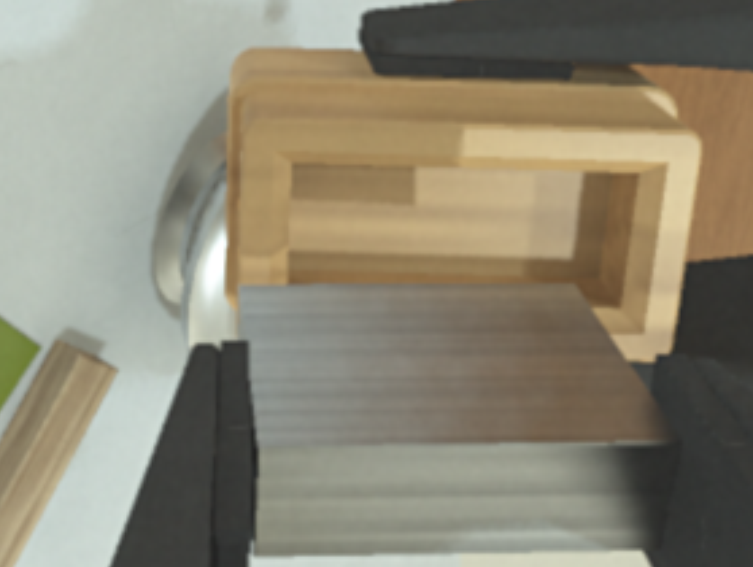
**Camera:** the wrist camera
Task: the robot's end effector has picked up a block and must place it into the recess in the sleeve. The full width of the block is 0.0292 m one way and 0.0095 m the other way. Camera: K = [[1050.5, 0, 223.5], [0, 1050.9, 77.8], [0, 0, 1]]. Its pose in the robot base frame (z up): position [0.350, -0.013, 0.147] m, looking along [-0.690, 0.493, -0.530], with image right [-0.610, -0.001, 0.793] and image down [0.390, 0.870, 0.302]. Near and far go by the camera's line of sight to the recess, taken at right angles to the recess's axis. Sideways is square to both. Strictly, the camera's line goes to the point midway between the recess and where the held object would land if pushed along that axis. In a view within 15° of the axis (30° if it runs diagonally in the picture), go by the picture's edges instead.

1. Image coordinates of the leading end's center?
[403, 330]
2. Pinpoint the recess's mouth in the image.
[462, 244]
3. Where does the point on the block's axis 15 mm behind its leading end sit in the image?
[445, 444]
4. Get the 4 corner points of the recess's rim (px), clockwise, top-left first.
[292, 169], [646, 179], [627, 317], [286, 307]
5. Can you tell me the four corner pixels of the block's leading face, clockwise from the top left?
[239, 283], [574, 282], [559, 374], [236, 377]
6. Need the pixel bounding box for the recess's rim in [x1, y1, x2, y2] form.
[286, 169, 646, 317]
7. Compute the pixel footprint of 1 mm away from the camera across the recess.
9.2
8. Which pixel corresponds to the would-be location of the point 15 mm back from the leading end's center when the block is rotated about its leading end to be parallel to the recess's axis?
[432, 431]
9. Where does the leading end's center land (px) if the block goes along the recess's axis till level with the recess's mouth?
[383, 261]
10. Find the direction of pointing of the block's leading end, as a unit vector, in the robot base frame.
[-0.75, 0.17, -0.64]
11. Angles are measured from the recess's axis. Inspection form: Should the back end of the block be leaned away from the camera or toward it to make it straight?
The back end should be leaned 6° toward the camera.
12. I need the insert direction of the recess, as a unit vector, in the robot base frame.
[-0.78, 0.24, -0.57]
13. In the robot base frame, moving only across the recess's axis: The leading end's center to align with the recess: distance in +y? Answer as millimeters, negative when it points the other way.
-1.9
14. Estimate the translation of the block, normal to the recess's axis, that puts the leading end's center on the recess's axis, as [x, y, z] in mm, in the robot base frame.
[-5.0, -1.9, 6.0]
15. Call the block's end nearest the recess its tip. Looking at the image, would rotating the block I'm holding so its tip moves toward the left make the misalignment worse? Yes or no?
Yes
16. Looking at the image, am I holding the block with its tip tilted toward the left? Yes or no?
Yes
